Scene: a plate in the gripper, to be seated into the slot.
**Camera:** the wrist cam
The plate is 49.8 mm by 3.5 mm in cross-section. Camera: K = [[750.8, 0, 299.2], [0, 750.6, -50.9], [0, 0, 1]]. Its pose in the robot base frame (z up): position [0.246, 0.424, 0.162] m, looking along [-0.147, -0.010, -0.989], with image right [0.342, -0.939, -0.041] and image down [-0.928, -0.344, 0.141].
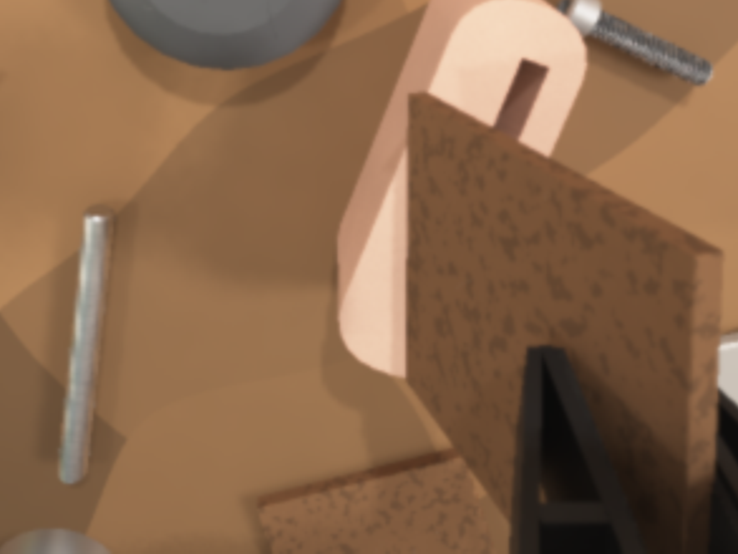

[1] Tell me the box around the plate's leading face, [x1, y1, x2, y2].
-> [404, 91, 426, 379]
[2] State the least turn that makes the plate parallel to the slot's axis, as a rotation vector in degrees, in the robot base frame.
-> [-18, -10, 0]
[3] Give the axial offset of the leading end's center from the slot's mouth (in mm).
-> 9.5 mm
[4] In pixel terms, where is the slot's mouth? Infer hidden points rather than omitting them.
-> (480, 191)
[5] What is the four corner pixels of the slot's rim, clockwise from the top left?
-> (522, 57), (550, 67), (441, 319), (415, 309)
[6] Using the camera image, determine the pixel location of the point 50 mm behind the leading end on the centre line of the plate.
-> (631, 442)
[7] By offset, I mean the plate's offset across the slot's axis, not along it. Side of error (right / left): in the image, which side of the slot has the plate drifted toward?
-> Left
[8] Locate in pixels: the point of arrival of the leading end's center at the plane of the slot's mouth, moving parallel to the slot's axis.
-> (409, 209)
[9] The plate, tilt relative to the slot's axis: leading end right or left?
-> left
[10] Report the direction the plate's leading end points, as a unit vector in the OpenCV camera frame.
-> [-0.31, -0.07, 0.95]
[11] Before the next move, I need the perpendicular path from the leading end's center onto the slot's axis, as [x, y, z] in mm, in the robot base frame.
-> [7.8, -10.7, 0.0]
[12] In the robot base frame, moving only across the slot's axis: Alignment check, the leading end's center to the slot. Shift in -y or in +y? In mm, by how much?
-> -y, 10.7 mm
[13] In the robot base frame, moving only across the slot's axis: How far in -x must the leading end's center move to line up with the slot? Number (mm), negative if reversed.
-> -7.8
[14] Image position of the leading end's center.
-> (415, 236)
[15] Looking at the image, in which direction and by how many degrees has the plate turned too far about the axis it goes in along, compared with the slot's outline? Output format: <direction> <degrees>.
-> counterclockwise 19.6
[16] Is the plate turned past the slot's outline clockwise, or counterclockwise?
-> counterclockwise
